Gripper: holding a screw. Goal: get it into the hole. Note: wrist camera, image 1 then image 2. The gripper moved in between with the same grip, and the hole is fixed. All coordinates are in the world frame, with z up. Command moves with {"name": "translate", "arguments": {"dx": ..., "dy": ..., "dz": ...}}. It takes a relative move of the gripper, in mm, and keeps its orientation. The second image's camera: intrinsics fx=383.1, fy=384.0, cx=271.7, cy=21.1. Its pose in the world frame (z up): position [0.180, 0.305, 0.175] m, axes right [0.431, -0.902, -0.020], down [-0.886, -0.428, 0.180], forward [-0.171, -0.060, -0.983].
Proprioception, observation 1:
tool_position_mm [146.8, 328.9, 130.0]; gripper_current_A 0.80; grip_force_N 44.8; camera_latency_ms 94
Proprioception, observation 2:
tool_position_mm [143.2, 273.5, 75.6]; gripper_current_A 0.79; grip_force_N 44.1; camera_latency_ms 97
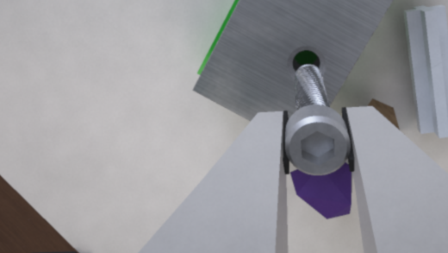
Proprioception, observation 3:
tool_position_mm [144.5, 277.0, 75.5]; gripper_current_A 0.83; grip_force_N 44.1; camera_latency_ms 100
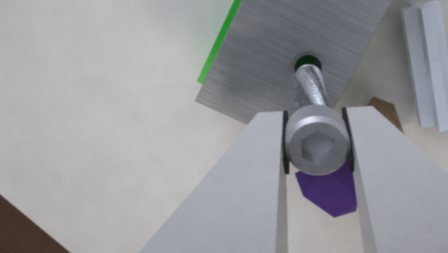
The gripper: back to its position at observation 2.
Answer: {"name": "translate", "arguments": {"dx": -1.3, "dy": -3.5, "dz": 0.1}}
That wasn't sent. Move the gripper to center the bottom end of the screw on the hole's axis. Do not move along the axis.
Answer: {"name": "translate", "arguments": {"dx": 0.8, "dy": -0.2, "dz": 0.0}}
